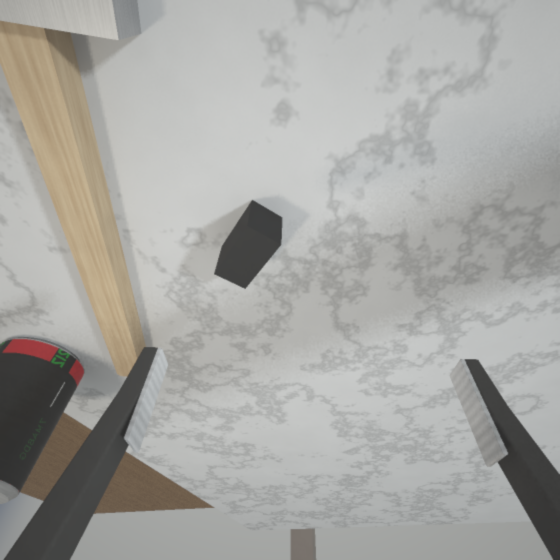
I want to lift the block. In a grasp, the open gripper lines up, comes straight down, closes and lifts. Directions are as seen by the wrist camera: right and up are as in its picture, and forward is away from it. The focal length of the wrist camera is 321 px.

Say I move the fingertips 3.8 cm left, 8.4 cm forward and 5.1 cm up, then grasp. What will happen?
It's held firmly, and lifts cleanly.

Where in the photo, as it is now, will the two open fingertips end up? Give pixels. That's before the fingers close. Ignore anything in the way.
[151, 237] and [313, 242]
